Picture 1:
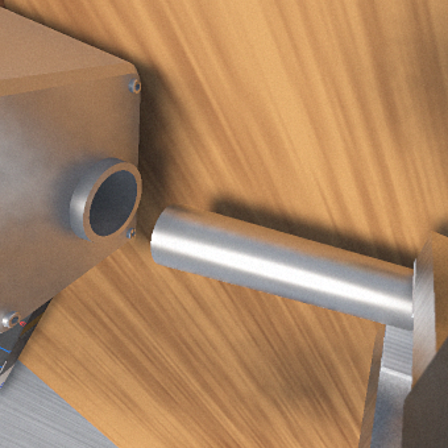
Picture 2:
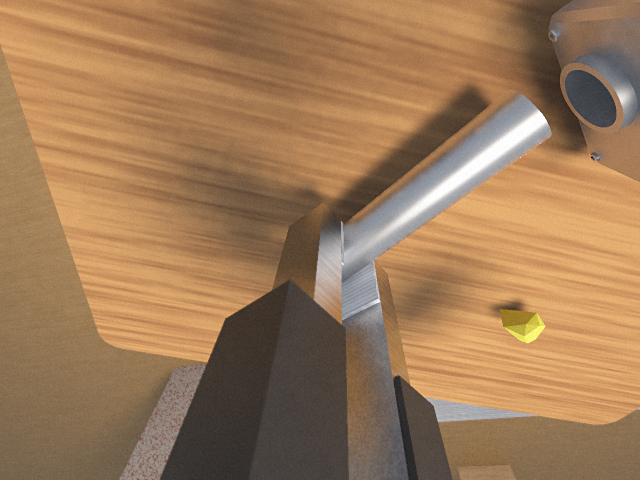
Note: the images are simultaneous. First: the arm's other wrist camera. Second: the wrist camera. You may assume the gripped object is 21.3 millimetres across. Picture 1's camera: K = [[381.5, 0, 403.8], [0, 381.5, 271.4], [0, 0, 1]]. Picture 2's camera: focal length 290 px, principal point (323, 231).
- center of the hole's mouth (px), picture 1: (115, 203)
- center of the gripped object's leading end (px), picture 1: (170, 233)
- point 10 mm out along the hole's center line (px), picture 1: (148, 215)
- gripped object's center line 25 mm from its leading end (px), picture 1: (247, 254)
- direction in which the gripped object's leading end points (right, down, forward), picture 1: [-0.96, -0.27, -0.12]
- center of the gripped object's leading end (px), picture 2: (528, 114)
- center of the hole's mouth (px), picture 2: (588, 99)
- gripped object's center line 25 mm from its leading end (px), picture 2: (462, 163)
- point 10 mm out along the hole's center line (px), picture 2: (555, 119)
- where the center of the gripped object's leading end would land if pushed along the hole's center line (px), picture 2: (577, 82)
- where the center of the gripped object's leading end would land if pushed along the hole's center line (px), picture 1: (120, 216)

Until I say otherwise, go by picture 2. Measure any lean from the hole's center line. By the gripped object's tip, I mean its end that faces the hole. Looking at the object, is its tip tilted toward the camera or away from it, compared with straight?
toward

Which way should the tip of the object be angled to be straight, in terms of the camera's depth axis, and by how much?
Away from the camera, 3°

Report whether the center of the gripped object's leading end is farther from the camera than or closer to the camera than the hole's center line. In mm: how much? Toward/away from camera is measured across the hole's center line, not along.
0.6 mm closer

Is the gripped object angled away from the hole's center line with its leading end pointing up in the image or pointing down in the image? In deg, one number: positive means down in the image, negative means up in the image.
-5

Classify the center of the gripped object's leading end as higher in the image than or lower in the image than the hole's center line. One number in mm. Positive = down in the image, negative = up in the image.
-6.5
